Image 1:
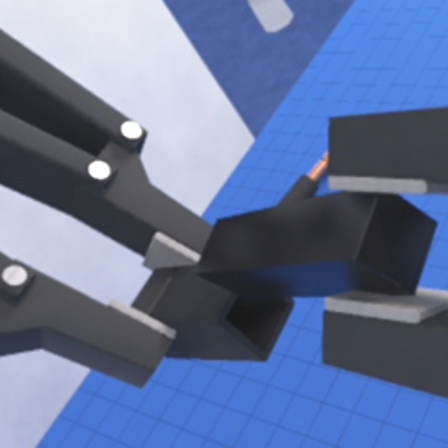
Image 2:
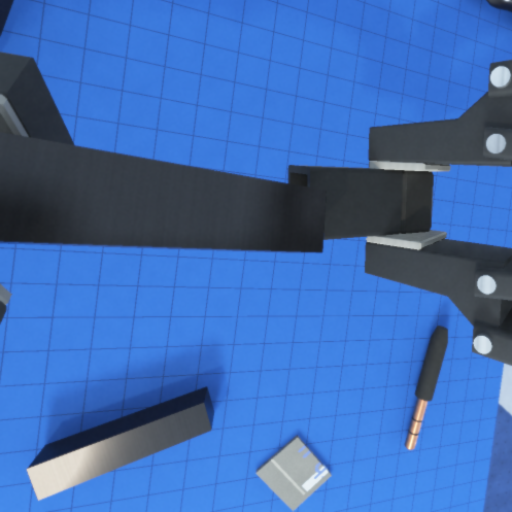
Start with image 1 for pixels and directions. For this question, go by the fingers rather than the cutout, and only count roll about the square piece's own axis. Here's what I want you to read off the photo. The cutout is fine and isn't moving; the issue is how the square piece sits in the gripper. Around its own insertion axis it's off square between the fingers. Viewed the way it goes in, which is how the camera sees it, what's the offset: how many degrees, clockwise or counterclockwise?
28 degrees clockwise
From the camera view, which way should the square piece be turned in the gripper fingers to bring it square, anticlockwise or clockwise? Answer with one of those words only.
anticlockwise
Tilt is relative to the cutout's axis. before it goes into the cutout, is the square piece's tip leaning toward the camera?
no
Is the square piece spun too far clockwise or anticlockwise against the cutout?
anticlockwise
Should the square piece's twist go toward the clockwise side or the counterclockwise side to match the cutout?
clockwise
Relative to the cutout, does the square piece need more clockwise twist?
Yes.
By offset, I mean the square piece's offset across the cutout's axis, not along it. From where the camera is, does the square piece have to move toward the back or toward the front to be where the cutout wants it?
back
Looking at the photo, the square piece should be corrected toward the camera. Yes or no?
No
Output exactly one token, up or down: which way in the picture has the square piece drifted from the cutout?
up
